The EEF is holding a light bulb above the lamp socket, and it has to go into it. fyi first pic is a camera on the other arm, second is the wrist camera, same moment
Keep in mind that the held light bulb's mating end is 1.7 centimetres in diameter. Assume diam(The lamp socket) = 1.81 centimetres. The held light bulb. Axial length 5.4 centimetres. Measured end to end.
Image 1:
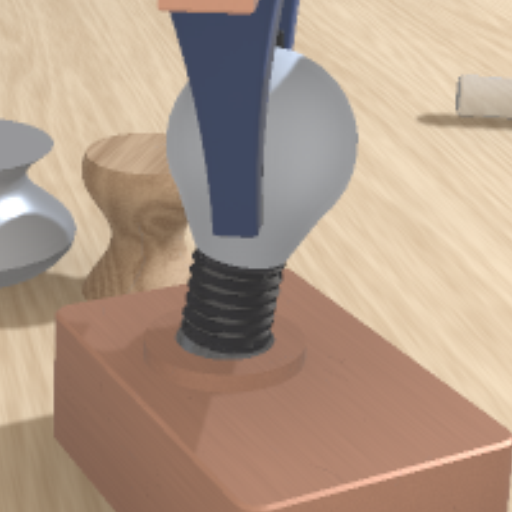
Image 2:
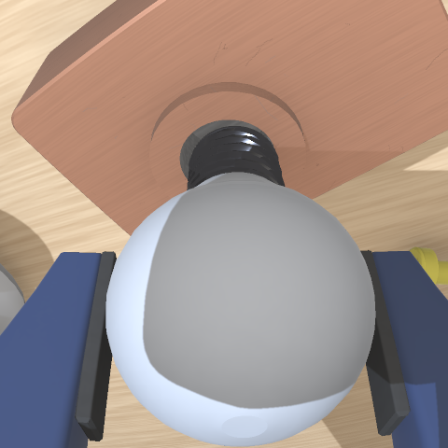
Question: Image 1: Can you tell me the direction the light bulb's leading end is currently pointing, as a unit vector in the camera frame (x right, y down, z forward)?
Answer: [-0.19, 0.95, 0.25]
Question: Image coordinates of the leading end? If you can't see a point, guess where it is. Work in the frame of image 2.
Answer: (234, 164)
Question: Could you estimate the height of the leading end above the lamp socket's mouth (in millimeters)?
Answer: 1.2 mm
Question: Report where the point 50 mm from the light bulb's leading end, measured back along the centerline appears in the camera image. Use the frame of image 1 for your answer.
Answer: (275, 72)
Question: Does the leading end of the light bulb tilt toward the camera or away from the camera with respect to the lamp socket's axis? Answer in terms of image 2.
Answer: away
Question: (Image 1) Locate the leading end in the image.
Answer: (224, 334)
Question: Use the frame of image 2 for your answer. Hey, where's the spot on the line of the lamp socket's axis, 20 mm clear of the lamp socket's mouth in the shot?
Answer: (230, 237)
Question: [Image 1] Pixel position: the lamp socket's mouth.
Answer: (225, 337)
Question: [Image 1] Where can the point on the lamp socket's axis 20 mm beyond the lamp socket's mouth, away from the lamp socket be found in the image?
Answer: (229, 234)
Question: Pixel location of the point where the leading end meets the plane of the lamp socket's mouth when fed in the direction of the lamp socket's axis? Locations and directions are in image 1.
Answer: (224, 340)
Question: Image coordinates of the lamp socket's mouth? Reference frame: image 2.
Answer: (227, 160)
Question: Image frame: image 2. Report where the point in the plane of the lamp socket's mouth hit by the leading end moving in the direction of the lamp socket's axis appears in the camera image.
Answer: (234, 160)
